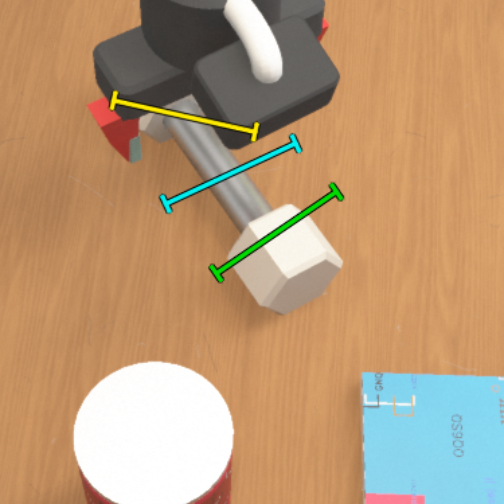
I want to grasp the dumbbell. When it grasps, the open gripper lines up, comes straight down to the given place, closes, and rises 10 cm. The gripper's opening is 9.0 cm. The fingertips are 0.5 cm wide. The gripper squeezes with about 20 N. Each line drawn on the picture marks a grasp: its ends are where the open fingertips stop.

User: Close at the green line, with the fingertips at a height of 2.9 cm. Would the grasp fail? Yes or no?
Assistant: Yes
